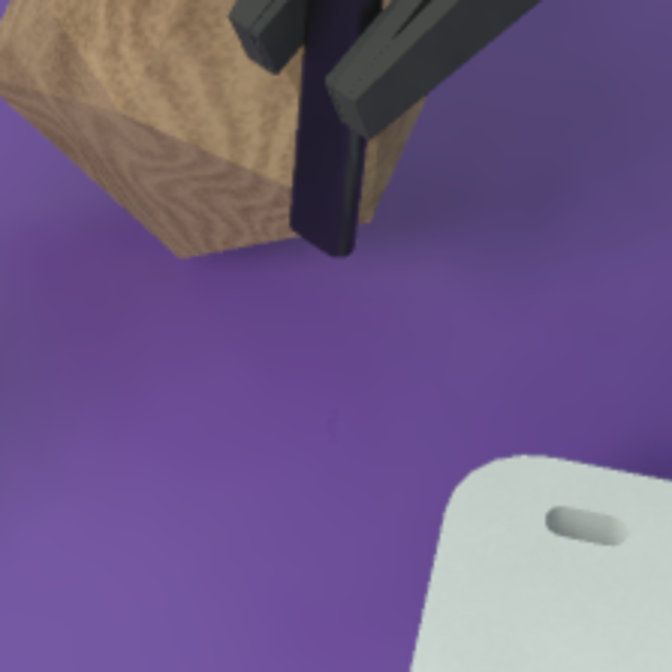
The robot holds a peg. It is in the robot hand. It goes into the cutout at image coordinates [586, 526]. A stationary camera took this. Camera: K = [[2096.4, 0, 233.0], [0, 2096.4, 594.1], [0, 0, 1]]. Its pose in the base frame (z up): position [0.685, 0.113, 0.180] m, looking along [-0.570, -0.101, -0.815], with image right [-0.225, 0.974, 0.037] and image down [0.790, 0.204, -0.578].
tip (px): (321, 234)
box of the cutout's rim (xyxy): [544, 506, 627, 545]
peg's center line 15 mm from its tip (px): (332, 123)
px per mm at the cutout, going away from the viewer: 8.0
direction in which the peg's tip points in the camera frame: [-0.04, 0.58, 0.82]
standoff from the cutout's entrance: 9.1 mm
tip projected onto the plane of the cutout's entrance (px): (315, 296)

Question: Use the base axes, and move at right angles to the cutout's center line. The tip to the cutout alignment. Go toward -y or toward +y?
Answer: +y

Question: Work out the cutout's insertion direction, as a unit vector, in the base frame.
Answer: [0.00, 0.00, -1.00]

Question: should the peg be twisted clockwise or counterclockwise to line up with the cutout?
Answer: counterclockwise

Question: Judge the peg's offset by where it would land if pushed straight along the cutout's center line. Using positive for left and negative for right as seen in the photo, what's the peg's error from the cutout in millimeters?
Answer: +31.1 mm

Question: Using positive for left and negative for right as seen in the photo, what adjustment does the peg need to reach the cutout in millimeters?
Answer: -31.1 mm

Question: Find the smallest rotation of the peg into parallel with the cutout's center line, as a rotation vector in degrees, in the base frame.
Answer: [0, 0, 0]

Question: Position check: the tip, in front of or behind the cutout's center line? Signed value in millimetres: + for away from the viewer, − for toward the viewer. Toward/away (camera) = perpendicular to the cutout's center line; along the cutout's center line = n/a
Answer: 24.1

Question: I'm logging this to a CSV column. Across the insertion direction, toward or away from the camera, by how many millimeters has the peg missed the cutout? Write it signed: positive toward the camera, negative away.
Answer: -24.1
